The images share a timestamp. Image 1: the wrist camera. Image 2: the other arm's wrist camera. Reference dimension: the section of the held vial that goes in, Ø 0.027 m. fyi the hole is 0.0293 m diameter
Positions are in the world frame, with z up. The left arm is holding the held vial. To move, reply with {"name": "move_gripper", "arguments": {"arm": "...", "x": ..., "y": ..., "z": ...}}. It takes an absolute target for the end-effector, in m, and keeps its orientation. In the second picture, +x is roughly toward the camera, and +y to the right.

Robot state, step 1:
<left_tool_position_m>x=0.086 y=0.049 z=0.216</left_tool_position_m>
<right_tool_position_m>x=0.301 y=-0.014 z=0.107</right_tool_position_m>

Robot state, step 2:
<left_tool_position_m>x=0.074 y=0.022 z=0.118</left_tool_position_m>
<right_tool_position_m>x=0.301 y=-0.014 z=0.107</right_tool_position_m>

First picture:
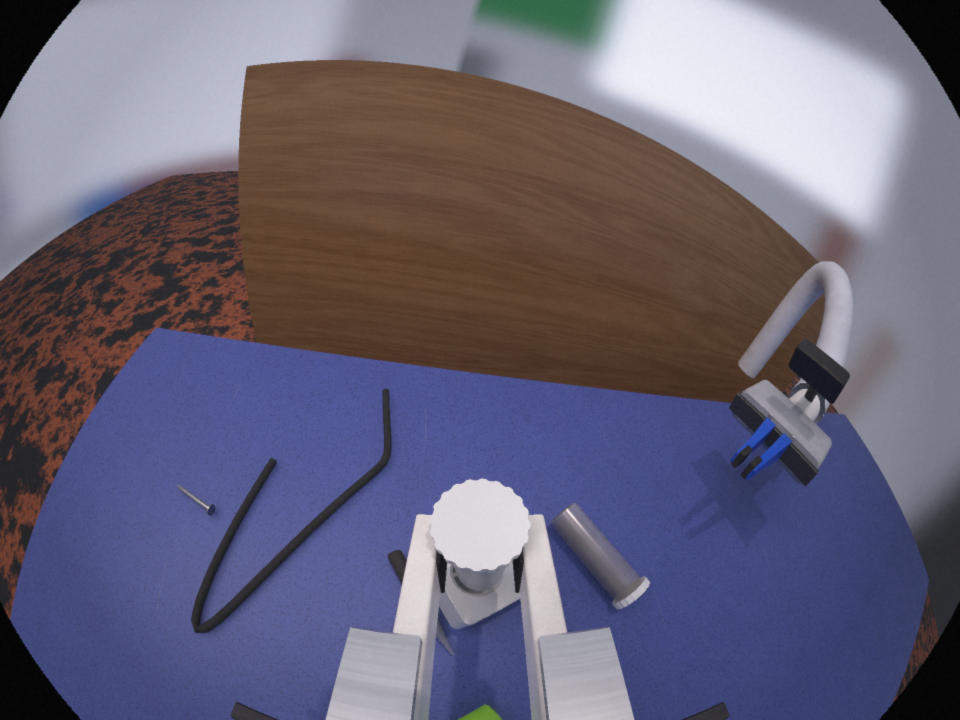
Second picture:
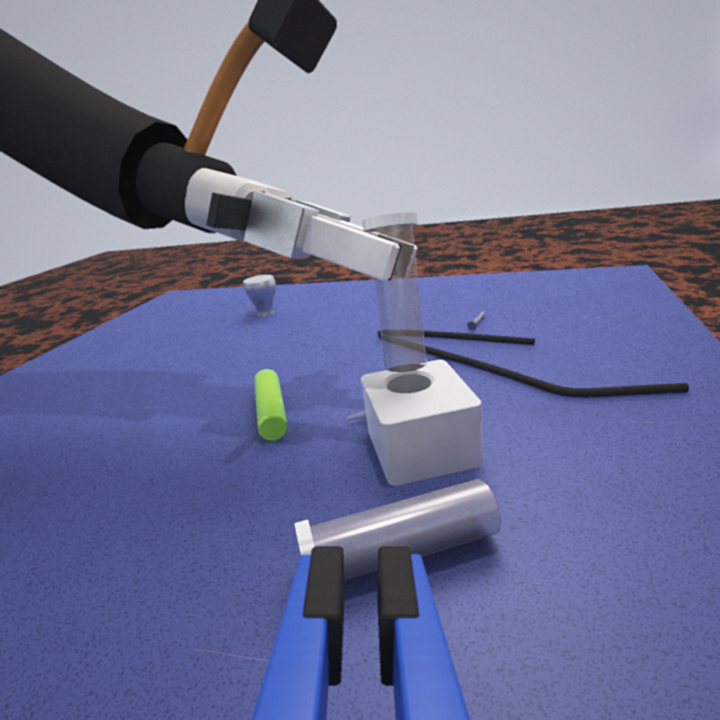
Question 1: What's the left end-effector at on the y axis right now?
0.022 m

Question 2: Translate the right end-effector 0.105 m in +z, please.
{"name": "move_gripper", "arguments": {"arm": "right", "x": 0.301, "y": -0.014, "z": 0.212}}

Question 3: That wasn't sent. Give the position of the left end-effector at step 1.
x=0.086 y=0.049 z=0.216
